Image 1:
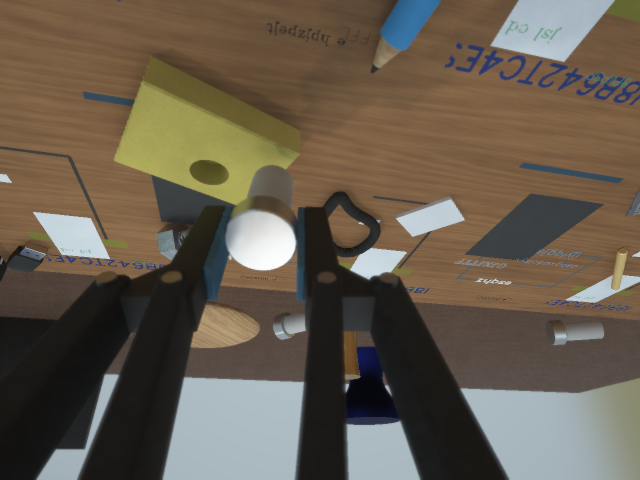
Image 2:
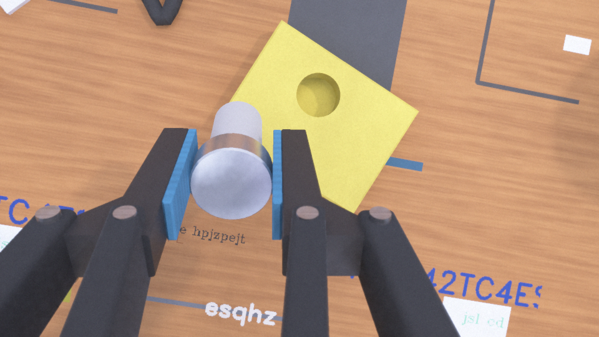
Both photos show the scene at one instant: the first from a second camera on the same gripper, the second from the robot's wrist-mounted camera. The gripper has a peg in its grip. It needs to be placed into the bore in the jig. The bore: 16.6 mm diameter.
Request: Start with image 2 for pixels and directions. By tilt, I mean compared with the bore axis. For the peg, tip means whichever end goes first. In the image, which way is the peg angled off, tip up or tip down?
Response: Tip up
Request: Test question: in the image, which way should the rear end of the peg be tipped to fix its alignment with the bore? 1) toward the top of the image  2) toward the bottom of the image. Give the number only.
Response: 1
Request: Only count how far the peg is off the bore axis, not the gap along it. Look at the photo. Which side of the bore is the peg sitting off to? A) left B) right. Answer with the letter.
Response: A
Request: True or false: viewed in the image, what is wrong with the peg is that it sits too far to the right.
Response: False
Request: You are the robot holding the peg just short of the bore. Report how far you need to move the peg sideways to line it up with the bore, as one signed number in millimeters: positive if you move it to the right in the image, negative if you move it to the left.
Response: +29 mm
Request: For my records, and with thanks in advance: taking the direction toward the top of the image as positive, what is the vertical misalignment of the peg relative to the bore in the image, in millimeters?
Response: -12 mm
